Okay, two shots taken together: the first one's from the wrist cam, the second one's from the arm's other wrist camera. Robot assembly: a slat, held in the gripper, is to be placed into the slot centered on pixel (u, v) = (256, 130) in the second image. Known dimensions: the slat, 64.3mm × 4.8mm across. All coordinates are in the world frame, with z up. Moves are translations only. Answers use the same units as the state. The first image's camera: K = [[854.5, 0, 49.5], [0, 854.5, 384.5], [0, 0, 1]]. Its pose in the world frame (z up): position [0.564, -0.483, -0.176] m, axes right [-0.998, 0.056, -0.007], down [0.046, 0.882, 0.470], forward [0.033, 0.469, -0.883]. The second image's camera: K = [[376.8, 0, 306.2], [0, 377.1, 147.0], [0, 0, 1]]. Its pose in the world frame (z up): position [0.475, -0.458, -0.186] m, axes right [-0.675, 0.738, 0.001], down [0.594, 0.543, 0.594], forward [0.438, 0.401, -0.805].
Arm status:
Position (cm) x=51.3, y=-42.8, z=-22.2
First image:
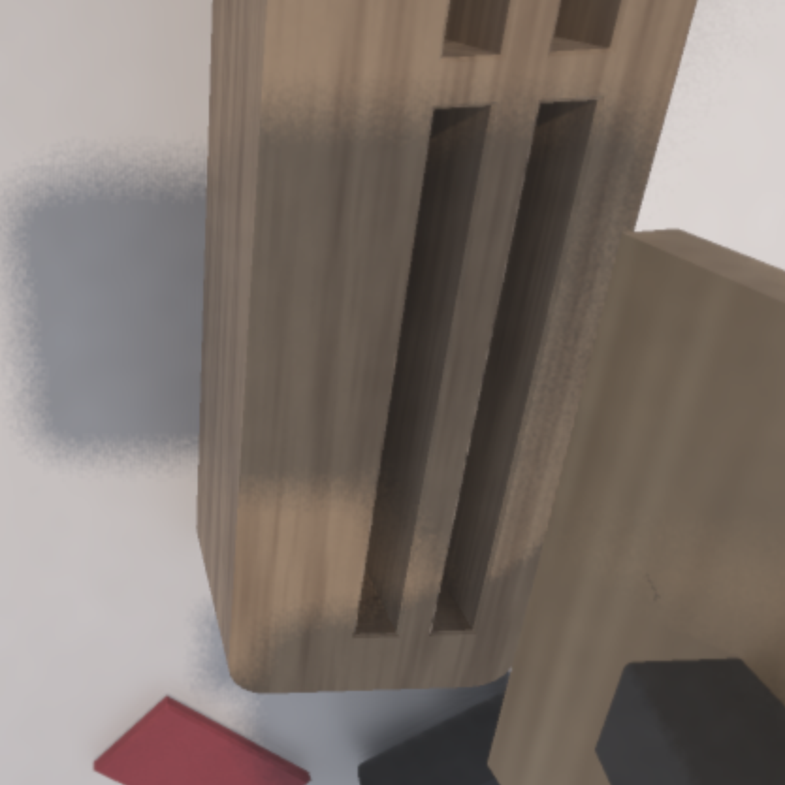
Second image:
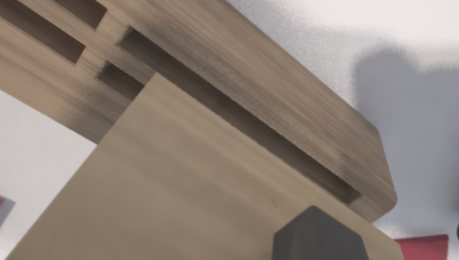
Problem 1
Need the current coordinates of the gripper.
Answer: x=51.3, y=-42.8, z=-22.2
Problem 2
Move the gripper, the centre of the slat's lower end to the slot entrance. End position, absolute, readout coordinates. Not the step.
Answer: x=51.5, y=-43.6, z=-23.4
